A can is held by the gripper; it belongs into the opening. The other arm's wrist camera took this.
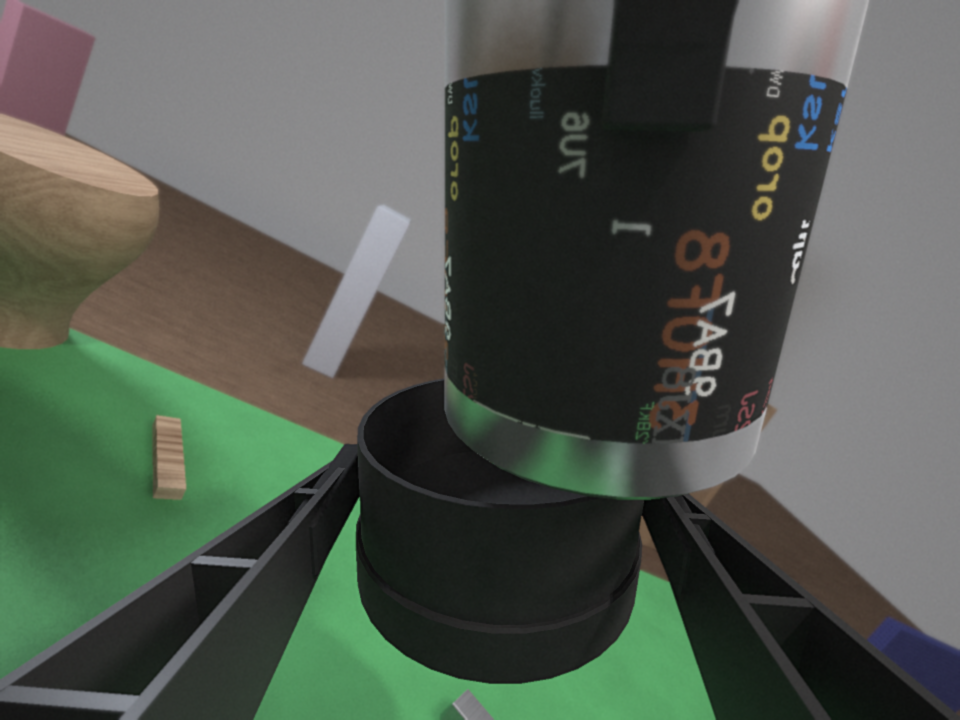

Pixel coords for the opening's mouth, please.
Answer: (503, 424)
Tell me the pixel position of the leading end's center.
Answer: (591, 413)
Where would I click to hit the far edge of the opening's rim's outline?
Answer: (515, 377)
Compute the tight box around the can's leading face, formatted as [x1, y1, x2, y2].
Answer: [454, 362, 743, 499]
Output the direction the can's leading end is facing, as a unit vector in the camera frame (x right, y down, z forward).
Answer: [-0.03, 0.93, 0.36]
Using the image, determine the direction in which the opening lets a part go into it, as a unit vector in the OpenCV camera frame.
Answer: [-0.04, 0.95, 0.31]
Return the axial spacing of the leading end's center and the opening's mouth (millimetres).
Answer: 9.5 mm
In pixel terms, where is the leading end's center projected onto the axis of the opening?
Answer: (505, 389)
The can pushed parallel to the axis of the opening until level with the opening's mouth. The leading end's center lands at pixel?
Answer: (587, 451)
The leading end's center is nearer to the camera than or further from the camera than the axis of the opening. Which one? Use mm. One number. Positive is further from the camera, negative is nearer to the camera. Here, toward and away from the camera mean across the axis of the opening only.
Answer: -9.9
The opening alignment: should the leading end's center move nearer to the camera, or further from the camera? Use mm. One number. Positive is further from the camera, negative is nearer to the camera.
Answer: 9.9
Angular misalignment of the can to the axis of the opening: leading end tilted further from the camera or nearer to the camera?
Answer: Further
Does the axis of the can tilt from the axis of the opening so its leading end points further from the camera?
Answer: Yes
